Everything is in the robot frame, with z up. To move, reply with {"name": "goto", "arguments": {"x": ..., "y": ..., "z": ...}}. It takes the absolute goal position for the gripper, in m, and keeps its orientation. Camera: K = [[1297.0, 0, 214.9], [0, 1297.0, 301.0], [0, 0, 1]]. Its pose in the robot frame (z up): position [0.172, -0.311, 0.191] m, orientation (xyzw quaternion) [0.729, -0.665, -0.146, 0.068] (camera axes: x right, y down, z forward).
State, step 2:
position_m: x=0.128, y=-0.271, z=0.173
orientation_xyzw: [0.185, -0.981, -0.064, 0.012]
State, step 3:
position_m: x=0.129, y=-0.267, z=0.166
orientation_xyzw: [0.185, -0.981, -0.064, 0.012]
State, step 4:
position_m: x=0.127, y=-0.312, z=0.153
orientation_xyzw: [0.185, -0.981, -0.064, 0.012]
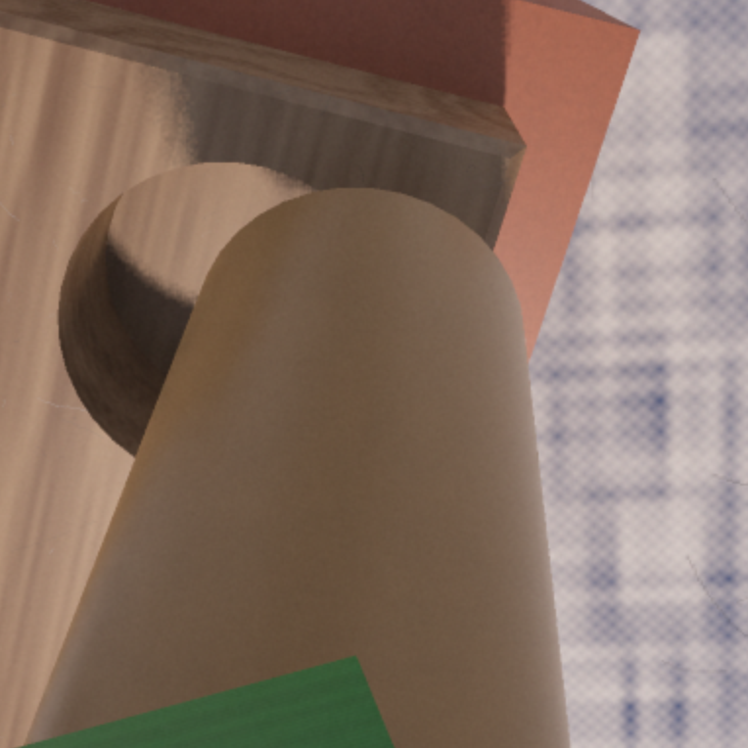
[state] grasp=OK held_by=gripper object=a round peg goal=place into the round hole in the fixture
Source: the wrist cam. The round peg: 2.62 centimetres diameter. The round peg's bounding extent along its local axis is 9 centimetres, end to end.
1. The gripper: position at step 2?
x=0.128, y=-0.271, z=0.173
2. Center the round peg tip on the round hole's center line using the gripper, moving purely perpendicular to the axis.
{"name": "goto", "arguments": {"x": 0.122, "y": -0.300, "z": 0.153}}
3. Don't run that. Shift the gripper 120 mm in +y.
{"name": "goto", "arguments": {"x": 0.127, "y": -0.192, "z": 0.153}}
